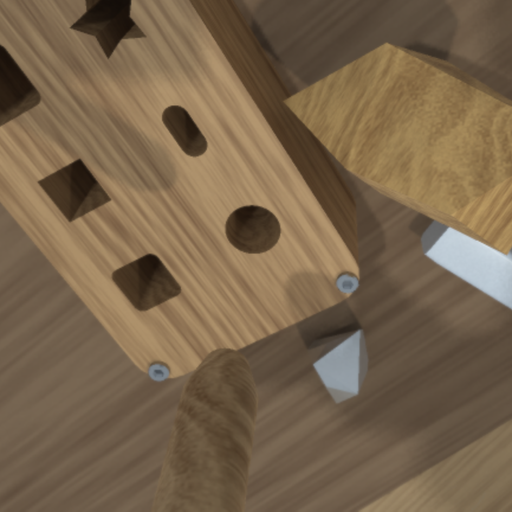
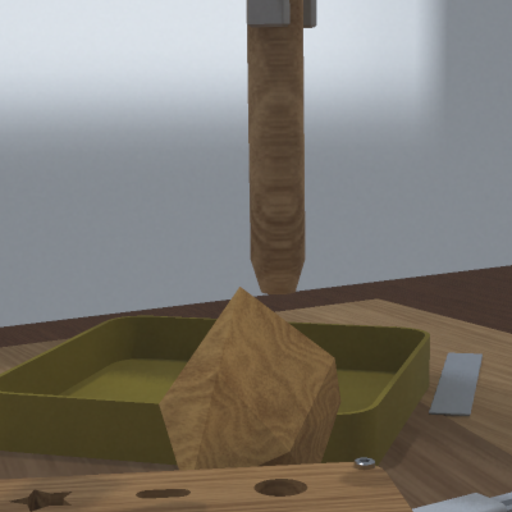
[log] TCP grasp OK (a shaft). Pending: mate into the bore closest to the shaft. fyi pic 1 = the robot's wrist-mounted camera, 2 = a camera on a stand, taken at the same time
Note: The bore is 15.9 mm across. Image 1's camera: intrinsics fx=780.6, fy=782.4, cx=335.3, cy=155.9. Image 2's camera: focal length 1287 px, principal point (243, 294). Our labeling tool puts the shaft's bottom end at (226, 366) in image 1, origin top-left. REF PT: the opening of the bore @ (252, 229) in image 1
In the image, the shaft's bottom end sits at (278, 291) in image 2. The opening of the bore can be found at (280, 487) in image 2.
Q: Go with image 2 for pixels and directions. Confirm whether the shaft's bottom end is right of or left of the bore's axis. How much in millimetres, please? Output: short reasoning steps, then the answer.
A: Tip at (278, 291), bore at (280, 487)
Gap along the axis ≈ 58.8 mm
Pushed straight in, it lands at (280, 487)
Its miss has a component of 0.1 px right
Scale that way ≈ 3.39 px/mm
Offset = 0.1 / 3.39 = 0.0 mm
=> 0.0 mm
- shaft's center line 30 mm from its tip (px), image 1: (204, 476)
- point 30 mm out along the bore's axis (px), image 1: (241, 290)
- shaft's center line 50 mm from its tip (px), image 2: (276, 115)
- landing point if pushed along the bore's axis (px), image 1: (252, 230)
